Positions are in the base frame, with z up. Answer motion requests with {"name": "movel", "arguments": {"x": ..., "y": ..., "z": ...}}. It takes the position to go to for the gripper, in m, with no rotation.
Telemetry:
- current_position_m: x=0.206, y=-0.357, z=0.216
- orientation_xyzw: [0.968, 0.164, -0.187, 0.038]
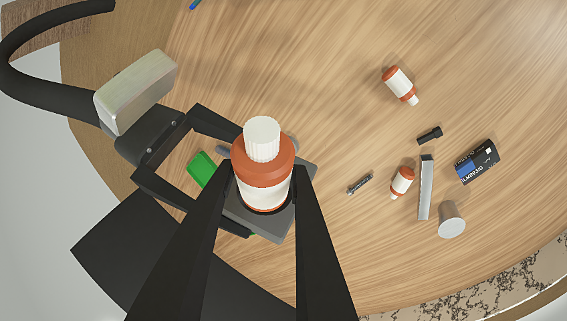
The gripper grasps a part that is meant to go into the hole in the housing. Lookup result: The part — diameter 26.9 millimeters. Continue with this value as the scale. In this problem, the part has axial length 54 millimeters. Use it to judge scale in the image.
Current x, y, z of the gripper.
x=0.206, y=-0.357, z=0.216
